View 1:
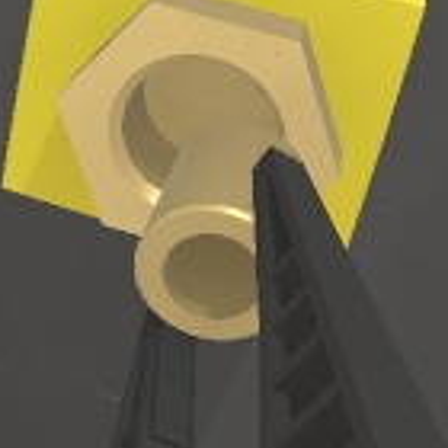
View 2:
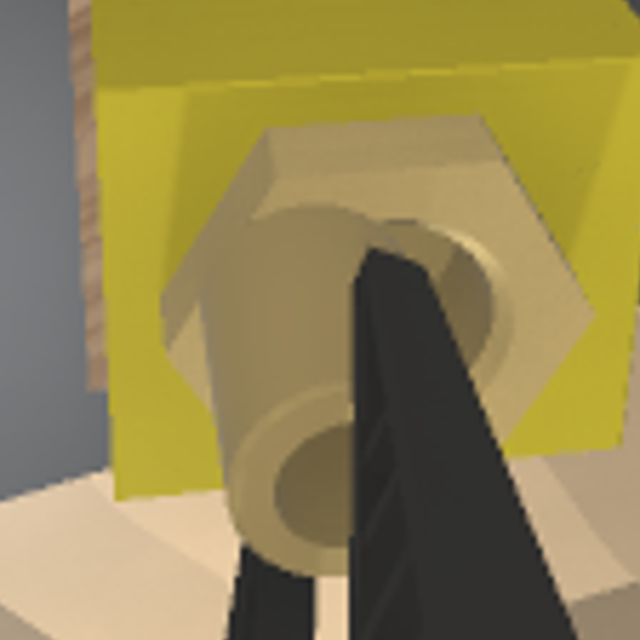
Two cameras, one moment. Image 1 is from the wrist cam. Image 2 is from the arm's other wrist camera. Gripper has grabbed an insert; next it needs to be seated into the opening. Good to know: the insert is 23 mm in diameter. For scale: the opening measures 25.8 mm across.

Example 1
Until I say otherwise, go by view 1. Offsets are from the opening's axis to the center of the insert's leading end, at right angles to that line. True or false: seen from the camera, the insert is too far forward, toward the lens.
False
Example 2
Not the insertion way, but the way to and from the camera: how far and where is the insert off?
5 mm too far from the camera
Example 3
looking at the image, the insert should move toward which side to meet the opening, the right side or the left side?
the left side
